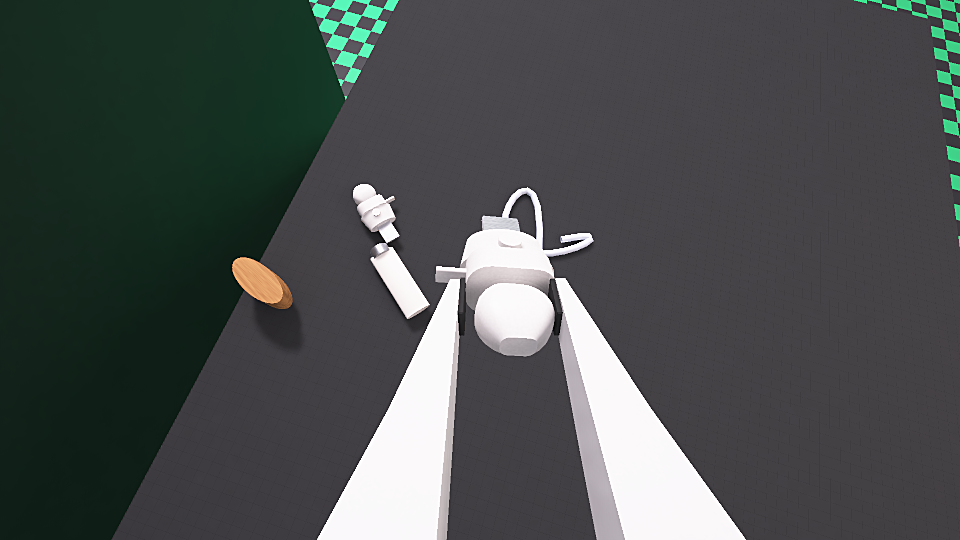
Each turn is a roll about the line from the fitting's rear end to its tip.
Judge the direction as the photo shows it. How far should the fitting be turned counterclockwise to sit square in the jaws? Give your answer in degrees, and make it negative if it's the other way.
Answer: 7.4
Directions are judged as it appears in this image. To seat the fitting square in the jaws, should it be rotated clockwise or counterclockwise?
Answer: counterclockwise
